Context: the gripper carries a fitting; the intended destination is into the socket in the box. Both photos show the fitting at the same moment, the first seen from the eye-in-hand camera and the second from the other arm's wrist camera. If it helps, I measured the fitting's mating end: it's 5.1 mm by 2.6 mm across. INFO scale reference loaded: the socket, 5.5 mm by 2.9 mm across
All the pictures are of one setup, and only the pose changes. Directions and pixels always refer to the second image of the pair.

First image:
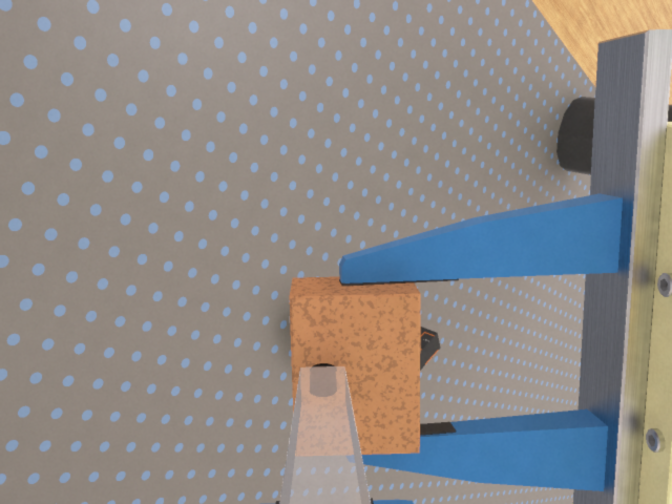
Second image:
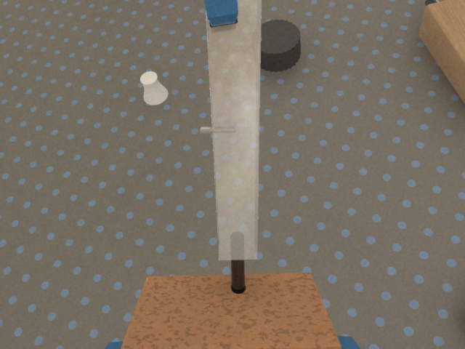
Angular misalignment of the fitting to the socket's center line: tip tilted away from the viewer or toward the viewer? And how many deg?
0 degrees
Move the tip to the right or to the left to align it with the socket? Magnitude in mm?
0.0 mm
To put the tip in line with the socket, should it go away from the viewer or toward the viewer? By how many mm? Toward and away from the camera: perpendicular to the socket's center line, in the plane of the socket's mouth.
toward, 0.1 mm
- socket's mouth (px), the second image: (238, 287)
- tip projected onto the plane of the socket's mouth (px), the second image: (238, 287)
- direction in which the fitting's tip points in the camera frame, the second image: [0.02, 0.97, 0.23]

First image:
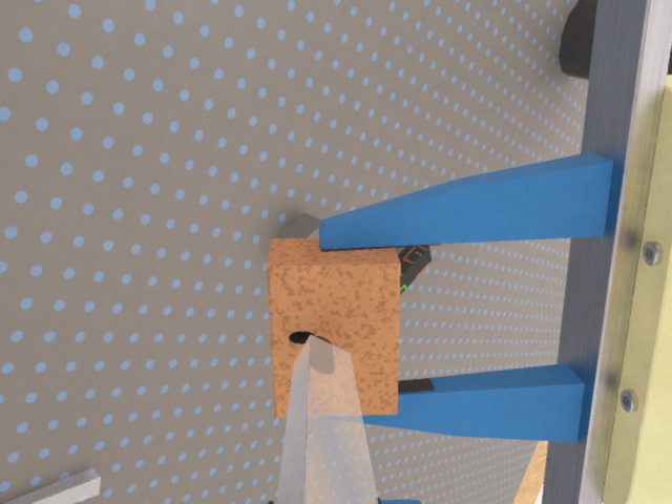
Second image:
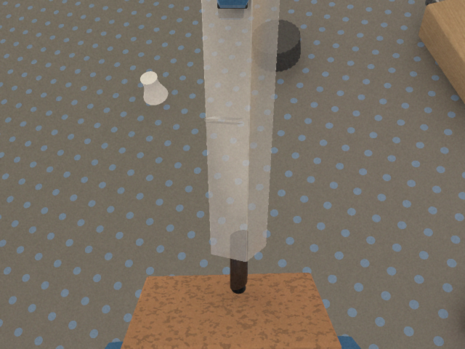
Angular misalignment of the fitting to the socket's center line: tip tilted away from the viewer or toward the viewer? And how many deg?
0 degrees
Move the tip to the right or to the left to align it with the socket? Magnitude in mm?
left, 0.1 mm
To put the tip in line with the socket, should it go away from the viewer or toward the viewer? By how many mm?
away, 3.9 mm
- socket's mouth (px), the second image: (238, 287)
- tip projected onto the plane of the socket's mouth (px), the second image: (238, 296)
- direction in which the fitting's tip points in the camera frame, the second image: [0.00, 0.97, 0.24]

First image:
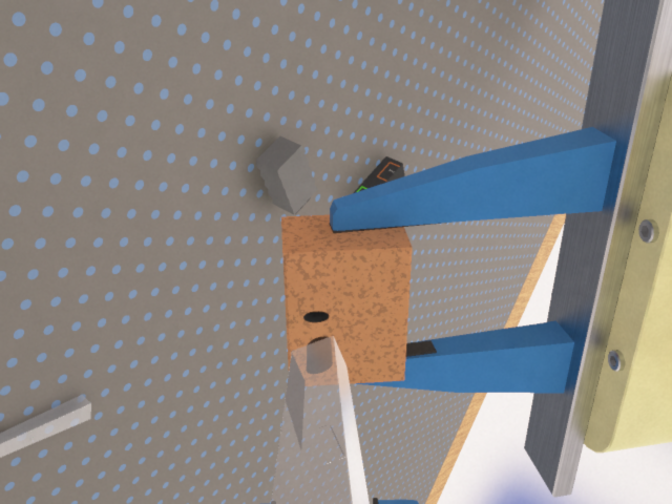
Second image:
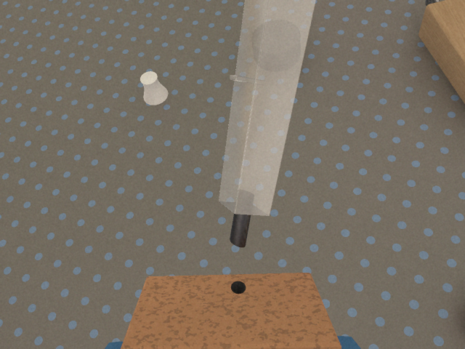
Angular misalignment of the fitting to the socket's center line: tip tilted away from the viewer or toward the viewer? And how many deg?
toward, 3 degrees
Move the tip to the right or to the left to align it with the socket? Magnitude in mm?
0.0 mm
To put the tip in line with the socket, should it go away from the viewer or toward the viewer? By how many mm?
toward, 0.1 mm
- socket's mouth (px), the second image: (238, 287)
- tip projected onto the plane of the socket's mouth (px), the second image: (238, 287)
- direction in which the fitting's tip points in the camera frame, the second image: [-0.16, 0.97, 0.18]

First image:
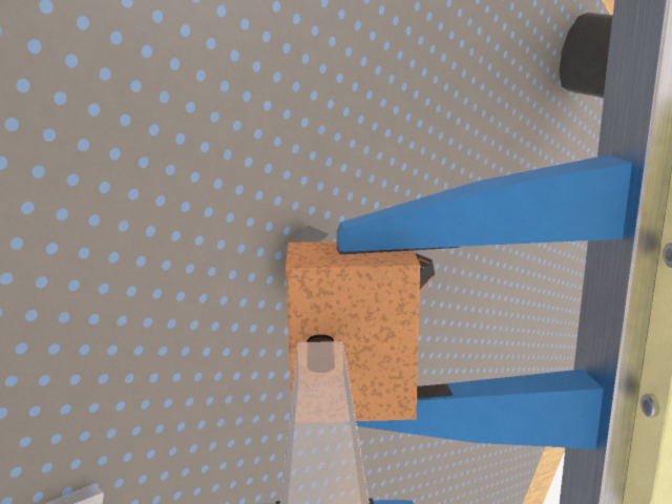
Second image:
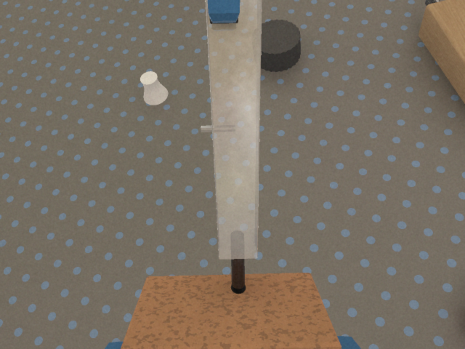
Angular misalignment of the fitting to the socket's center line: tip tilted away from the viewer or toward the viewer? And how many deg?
0 degrees
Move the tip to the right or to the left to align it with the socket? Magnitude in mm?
0.0 mm
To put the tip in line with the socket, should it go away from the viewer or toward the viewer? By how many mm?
0.0 mm
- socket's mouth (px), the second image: (238, 287)
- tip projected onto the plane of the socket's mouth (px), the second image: (238, 287)
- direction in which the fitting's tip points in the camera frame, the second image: [0.02, 0.97, 0.23]

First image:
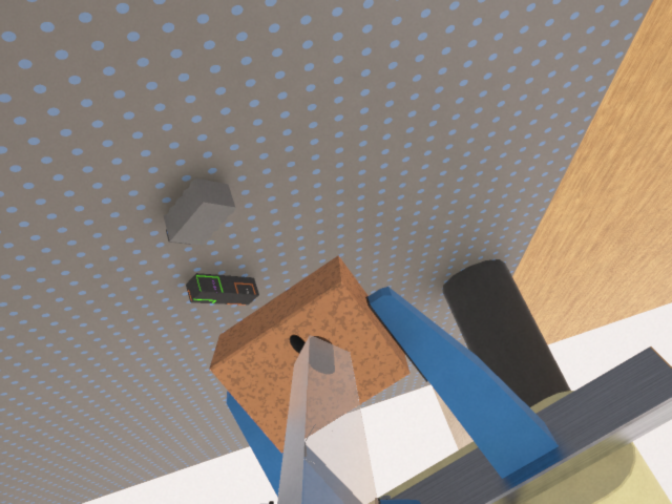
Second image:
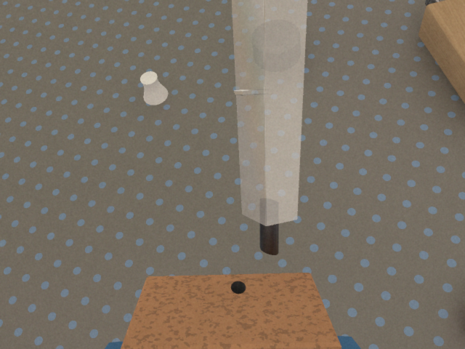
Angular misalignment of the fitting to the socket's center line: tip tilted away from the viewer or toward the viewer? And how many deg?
0 degrees
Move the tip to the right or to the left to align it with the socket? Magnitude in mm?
left, 6.0 mm
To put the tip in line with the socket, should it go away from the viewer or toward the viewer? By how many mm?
toward, 0.9 mm
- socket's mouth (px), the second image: (238, 287)
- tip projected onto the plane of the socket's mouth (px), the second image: (269, 285)
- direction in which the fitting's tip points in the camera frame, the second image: [0.02, 0.97, 0.23]

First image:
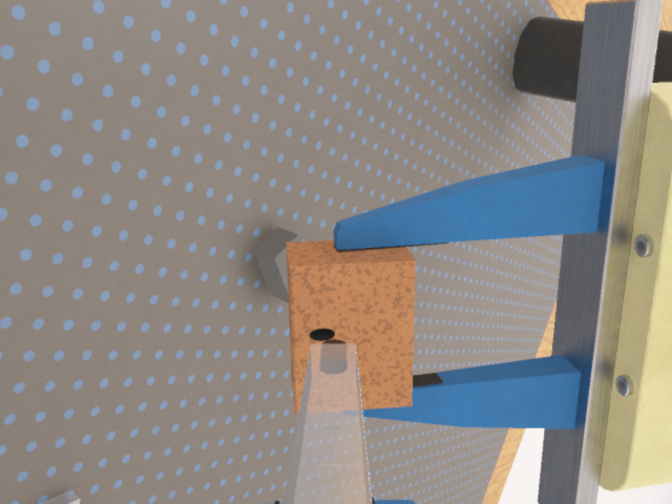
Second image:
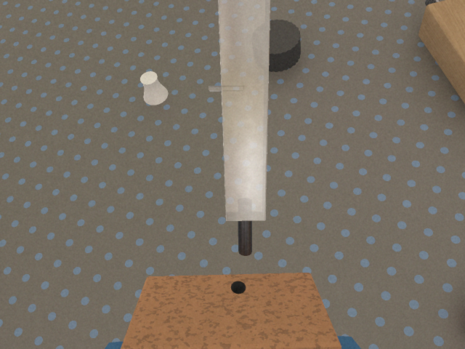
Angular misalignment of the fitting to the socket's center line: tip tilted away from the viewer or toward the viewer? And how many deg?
toward, 7 degrees
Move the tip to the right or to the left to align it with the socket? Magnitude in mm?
left, 1.4 mm
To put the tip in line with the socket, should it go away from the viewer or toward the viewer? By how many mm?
away, 1.7 mm
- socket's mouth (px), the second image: (238, 287)
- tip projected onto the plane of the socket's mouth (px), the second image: (245, 291)
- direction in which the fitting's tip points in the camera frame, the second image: [0.01, 0.99, 0.12]
